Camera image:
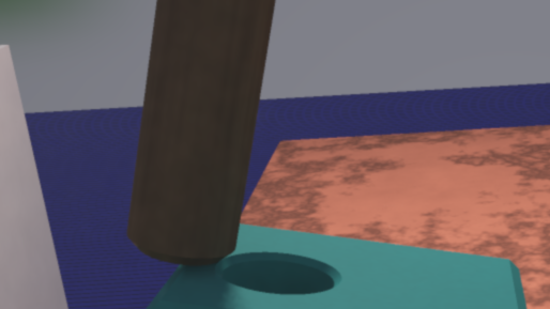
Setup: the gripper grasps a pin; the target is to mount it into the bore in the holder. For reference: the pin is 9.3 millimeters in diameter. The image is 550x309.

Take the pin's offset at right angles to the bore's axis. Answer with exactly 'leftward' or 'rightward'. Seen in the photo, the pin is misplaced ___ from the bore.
leftward

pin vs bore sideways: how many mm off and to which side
8.6 mm, left

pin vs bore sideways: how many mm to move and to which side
8.6 mm, right

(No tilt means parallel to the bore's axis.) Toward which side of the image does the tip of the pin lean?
Left

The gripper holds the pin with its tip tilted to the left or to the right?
The tip is tilted to the left.

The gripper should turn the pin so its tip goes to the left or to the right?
So the tip goes to the right.
